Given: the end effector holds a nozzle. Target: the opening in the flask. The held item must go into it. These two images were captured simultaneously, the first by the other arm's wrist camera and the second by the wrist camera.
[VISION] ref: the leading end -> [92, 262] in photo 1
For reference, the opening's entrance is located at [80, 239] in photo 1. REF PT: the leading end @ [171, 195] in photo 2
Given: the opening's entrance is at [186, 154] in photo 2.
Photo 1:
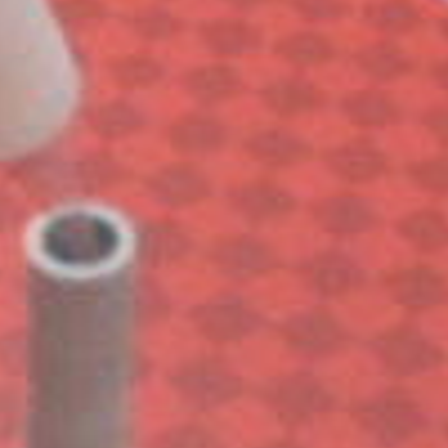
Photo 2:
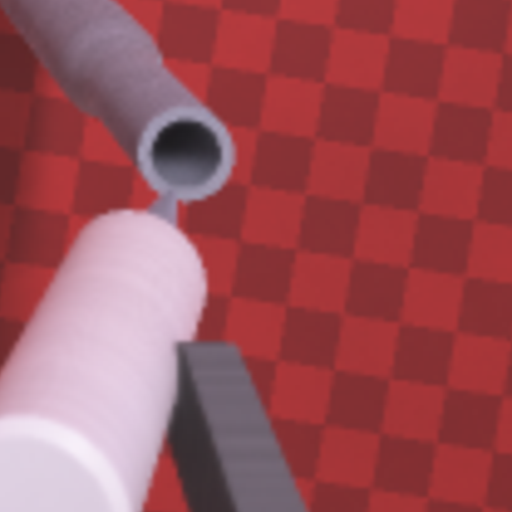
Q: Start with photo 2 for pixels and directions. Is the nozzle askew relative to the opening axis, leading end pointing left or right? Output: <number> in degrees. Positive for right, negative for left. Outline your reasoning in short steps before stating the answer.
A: Leading end at [171, 195]
50 mm back along its center line: [98, 366]
If it were straight, that would be at [328, 394]
The difference has a component of 217.9 px left
At about 11.67 px/mm, that's 217.9 / 11.67 = 18.7 mm
Its back end leans asin(18.7 / 50) = 22° that way, so its leading end points right
So: 22
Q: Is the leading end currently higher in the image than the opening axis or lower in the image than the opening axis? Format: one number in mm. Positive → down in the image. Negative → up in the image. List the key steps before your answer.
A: Leading end at [171, 195], opening at [186, 154]
Gap along the axis ≈ 1.3 mm
Pushed straight in, it lands at [167, 191]
Its miss has a component of 37.3 px down in the image
Scale that way ≈ 8.48 px/mm
Offset = 37.3 / 8.48 = 4.4 mm
So: 4.4
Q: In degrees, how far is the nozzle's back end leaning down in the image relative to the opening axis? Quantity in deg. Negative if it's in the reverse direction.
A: -1
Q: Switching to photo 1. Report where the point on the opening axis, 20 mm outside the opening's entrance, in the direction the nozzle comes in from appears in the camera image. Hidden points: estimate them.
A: [84, 85]
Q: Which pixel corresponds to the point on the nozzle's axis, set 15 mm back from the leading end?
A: [48, 177]
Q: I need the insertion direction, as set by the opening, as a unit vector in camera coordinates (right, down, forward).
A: [-0.07, 0.84, 0.54]
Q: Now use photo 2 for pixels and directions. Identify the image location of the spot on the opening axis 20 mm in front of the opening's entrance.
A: [239, 214]
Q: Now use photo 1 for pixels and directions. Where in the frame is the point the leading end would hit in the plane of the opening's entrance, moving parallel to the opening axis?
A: [91, 272]
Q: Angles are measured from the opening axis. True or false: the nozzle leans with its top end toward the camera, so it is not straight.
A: True
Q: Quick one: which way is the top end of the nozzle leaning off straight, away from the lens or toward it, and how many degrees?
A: Toward the lens, 14°
